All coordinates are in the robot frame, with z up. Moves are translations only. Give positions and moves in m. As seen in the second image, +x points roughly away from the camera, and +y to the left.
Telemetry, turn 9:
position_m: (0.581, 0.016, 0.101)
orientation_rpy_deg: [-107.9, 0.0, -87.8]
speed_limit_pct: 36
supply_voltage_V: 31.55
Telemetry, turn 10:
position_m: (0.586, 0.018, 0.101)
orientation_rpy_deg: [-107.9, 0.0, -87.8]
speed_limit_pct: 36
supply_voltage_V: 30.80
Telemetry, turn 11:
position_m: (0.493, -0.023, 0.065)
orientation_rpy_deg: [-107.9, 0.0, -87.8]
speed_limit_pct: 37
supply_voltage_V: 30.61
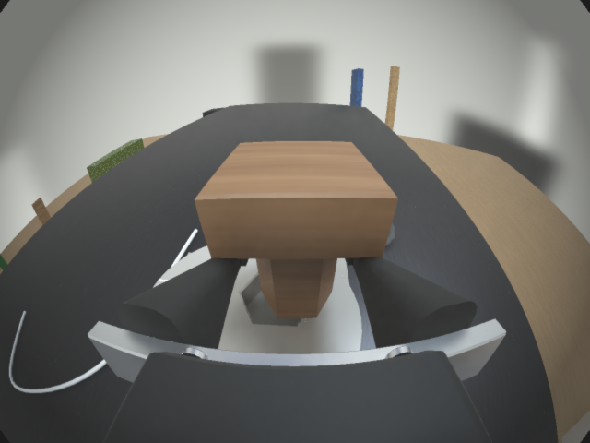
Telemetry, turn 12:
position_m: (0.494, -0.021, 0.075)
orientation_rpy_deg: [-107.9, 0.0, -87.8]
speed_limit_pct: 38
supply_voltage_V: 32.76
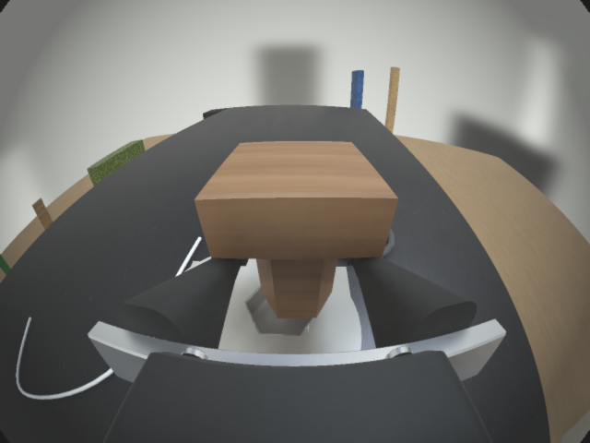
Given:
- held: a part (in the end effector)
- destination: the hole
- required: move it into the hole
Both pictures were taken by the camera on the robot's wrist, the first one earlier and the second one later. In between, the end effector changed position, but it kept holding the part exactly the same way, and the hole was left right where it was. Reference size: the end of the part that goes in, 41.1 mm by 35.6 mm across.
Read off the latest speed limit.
38%
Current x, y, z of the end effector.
(0.494, -0.021, 0.075)
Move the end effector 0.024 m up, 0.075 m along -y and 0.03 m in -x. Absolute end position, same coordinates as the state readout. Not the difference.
(0.464, -0.096, 0.099)
